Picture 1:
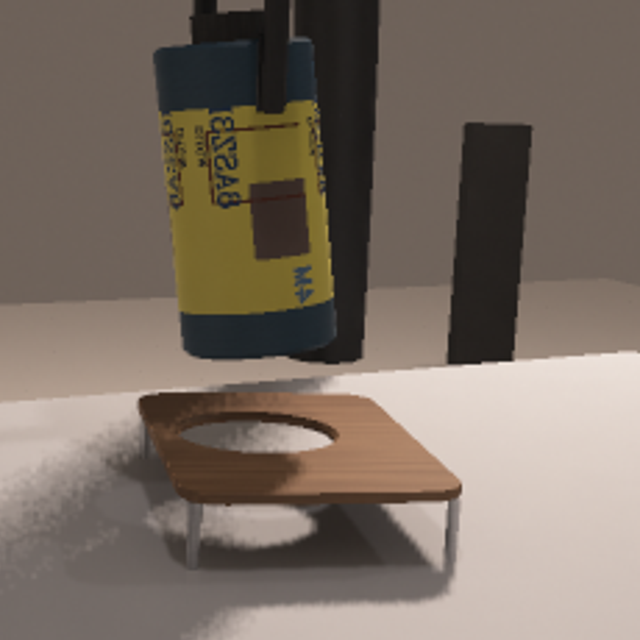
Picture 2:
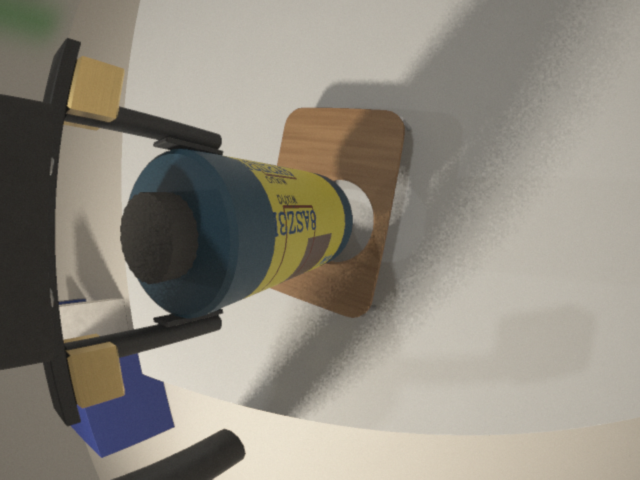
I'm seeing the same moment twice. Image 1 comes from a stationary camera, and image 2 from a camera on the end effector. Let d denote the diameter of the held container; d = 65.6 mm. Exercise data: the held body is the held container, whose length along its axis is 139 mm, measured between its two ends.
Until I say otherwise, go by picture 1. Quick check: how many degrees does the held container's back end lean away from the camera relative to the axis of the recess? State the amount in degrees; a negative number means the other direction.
2
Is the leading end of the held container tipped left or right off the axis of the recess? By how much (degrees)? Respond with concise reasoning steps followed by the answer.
Leading end at (260, 345)
50 mm back along its center line: (249, 229)
If it were straight, that would be at (266, 229)
The difference has a component of 16.6 px left
At about 2.39 px/mm, that's 16.6 / 2.39 = 6.9 mm
Its back end leans asin(6.9 / 50) = 8° that way, so its leading end points right
=> right, 8°
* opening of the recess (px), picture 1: (256, 431)
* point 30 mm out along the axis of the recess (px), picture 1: (260, 363)
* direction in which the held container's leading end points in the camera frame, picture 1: [0.08, 0.98, 0.18]
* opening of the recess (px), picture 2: (333, 220)
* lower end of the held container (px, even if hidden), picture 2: (309, 219)
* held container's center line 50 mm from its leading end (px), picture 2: (272, 223)
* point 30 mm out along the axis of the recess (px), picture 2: (314, 219)
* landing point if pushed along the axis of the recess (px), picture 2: (333, 221)
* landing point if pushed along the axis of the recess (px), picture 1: (256, 430)
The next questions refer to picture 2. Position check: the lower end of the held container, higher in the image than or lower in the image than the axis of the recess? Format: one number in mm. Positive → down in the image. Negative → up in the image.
0.4
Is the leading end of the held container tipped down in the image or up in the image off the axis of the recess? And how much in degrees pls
up, 4°
